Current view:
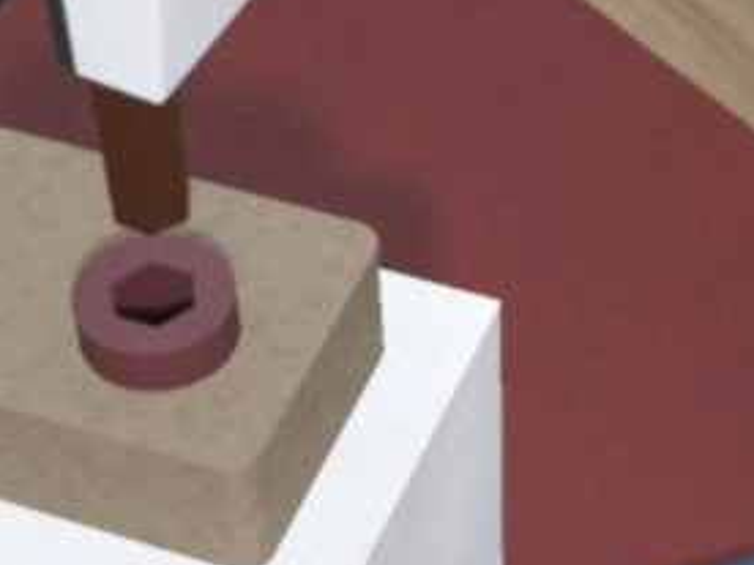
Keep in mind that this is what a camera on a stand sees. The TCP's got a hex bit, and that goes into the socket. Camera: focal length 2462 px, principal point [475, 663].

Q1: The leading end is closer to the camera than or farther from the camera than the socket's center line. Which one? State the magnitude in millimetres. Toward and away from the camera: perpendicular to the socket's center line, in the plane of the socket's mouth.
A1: 2.1 mm farther
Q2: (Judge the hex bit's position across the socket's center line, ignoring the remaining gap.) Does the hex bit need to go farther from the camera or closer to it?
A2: Closer to the camera, by 2.1 mm.
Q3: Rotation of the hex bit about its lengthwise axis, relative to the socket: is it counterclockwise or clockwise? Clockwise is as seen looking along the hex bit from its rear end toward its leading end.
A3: Clockwise
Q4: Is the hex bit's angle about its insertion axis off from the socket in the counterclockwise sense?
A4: No.
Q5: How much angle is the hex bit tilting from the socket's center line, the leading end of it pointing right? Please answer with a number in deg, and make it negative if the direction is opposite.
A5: 0
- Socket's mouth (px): [153, 293]
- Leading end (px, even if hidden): [153, 210]
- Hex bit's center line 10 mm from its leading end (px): [139, 129]
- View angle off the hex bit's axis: 46°
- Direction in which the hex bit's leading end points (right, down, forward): [0.01, 0.58, 0.81]
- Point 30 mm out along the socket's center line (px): [111, 47]
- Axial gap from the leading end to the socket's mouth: 8.7 mm
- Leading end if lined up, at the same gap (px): [141, 227]
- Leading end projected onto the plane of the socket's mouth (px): [163, 275]
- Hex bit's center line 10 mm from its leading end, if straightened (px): [139, 129]
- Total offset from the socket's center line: 2.4 mm
